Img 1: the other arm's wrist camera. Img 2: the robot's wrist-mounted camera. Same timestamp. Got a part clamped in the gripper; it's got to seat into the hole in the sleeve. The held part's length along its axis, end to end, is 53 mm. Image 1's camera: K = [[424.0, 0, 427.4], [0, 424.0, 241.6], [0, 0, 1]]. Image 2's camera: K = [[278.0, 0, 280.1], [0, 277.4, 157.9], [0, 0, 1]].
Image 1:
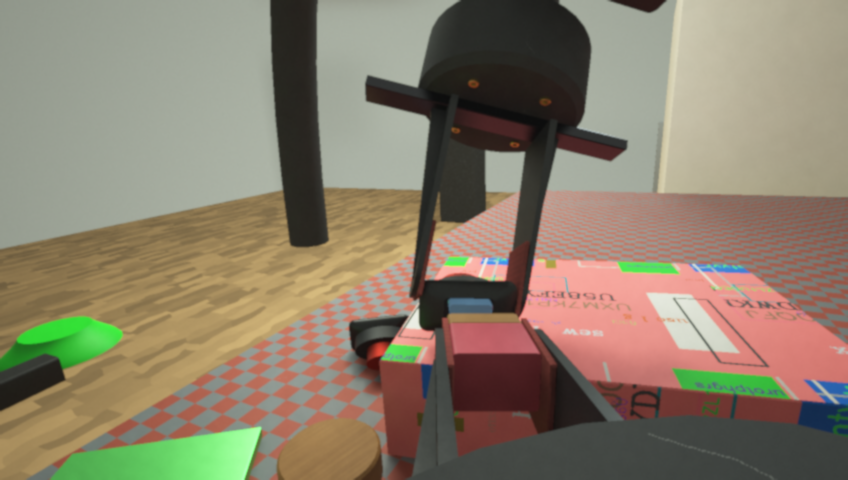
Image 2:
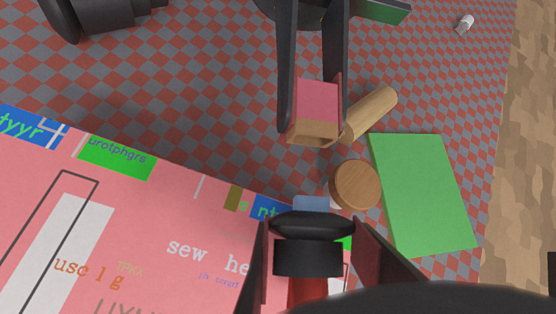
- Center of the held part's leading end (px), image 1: (470, 317)
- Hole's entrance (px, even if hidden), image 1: (481, 337)
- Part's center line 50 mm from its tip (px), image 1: (461, 283)
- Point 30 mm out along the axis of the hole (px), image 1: (472, 308)
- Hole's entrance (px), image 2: (311, 141)
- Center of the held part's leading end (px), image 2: (309, 197)
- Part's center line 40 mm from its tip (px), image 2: (308, 283)
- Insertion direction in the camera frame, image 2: [0.05, -0.96, 0.27]
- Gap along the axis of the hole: 29 mm
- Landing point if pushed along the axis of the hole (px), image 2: (310, 143)
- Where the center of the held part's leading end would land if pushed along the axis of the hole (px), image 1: (479, 347)
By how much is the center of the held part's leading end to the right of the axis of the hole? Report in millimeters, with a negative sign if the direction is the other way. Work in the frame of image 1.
-2
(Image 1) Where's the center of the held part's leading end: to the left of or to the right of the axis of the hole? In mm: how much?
Left, 2 mm
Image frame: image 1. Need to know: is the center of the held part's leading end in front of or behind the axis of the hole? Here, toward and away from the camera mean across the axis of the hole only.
Behind
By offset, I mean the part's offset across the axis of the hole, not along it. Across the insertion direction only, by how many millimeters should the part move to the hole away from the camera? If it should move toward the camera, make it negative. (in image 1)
-3 mm
